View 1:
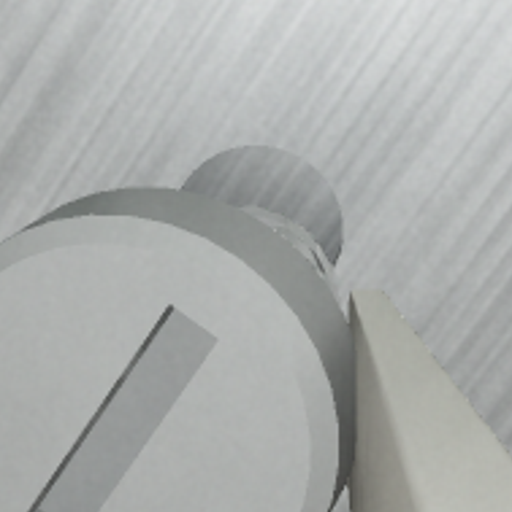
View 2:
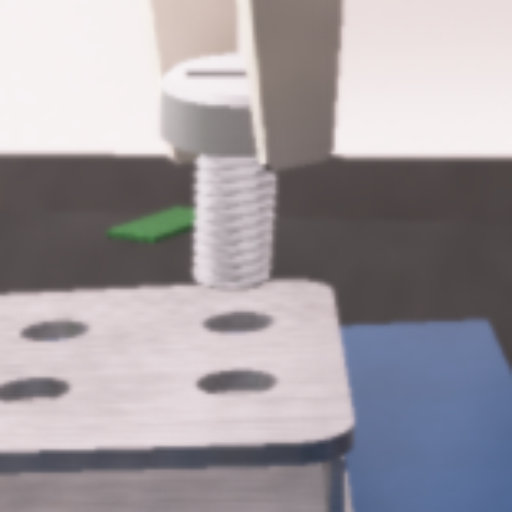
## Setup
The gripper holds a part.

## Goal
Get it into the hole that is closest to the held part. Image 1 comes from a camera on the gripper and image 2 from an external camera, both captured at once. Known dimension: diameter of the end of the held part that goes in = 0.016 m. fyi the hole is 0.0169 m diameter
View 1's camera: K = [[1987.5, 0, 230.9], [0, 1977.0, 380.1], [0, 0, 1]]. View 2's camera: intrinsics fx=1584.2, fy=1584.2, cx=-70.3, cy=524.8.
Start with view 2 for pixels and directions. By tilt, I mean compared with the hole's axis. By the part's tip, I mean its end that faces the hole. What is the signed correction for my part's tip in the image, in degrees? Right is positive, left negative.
4°

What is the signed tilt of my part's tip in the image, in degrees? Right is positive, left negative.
-4°

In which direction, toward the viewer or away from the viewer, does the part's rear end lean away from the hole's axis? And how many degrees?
toward, 8 deg

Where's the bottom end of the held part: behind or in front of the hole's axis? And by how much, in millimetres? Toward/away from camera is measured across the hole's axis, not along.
behind, 1 mm
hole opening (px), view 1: [256, 230]
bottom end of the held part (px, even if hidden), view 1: [251, 292]
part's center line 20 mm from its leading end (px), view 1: [193, 354]
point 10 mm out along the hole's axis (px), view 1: [248, 255]
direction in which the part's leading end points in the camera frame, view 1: [0.23, -0.28, 0.93]
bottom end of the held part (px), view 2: [231, 277]
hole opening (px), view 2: [236, 382]
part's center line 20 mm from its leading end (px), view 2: [235, 182]
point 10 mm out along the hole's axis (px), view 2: [235, 336]
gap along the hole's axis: 22 mm
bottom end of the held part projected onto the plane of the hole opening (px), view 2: [234, 380]
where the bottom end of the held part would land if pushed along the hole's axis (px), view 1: [269, 232]

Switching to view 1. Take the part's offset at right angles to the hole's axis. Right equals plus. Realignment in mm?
-1 mm

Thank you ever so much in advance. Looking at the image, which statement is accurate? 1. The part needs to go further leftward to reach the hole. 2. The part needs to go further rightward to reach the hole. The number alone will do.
1
